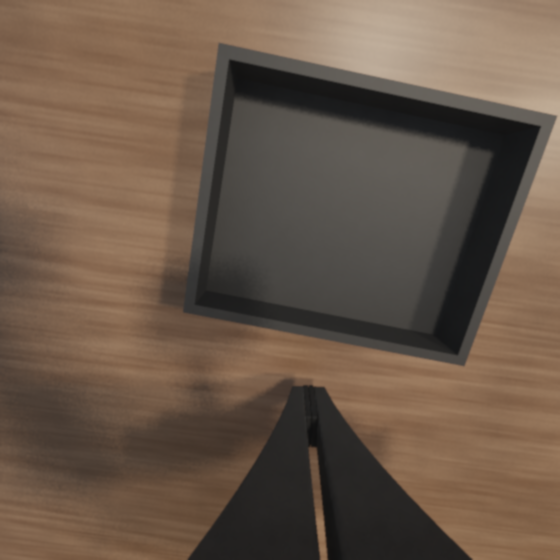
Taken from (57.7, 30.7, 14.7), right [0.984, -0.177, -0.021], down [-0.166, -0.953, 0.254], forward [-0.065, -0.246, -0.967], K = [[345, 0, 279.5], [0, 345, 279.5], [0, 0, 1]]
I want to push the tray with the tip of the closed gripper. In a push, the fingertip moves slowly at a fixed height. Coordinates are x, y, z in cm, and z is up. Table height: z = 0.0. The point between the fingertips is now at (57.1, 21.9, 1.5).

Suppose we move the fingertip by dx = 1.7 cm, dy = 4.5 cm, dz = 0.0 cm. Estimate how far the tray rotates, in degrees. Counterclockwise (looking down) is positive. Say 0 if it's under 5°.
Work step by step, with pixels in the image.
The push goes from (307, 398) to (332, 292).
In the image, it goes mostly up.
The center of mass is at (347, 218). Projected to the push's height, it's at (351, 220).
The push's line passes through the center of mass.
Pushing up, through the center of mass, slides it with almost no turn.
Answer: 0
